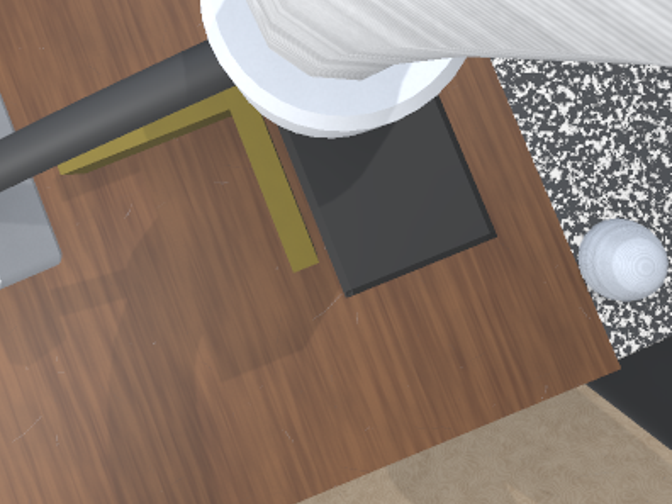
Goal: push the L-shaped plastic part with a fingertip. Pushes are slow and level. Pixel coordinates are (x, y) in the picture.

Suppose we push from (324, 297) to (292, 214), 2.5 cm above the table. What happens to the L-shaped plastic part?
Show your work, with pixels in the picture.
In the picture, it goes mostly up.
The center of mass is at (213, 152).
The push's line passes right of the center of mass.
Pushing up, right of the center of mass, turns it counterclockwise.
Answer: It slides, and turns counterclockwise by about 5° (seen from above).
